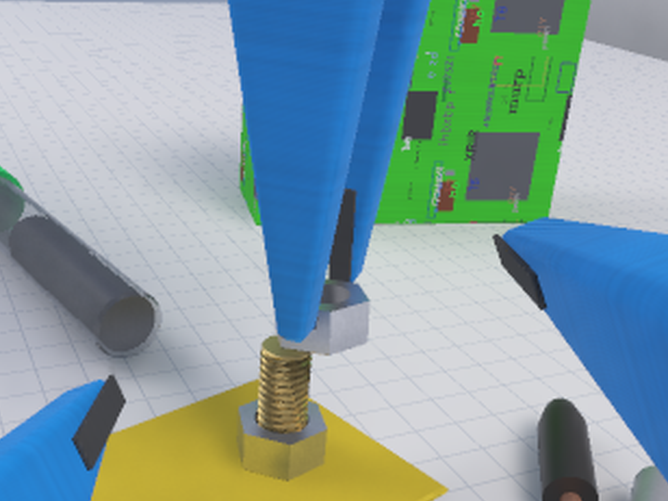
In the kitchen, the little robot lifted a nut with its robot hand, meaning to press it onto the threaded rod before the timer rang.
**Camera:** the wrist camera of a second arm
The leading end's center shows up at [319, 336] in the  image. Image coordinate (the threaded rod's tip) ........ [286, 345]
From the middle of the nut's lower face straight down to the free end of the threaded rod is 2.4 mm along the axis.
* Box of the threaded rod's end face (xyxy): [261, 333, 312, 357]
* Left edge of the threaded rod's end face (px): [261, 343]
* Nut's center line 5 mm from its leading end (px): [320, 311]
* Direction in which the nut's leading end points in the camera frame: [-0.02, 0.93, 0.36]
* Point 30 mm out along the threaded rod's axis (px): [297, 192]
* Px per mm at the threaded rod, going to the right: 5.3
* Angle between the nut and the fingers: 6°
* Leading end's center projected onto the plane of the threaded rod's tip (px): [318, 347]
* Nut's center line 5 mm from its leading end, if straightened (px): [321, 312]

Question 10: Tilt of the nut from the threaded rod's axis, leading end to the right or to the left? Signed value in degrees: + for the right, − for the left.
3

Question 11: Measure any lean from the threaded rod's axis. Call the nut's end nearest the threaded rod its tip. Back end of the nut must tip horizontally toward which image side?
Right

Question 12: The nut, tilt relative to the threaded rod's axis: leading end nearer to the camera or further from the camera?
Nearer

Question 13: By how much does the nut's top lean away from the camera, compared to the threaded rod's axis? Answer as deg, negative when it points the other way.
5

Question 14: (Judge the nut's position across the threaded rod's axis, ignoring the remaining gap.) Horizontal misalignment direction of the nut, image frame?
right

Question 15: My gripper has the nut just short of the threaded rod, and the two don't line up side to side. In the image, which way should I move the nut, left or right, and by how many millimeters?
Left, 6.0 mm
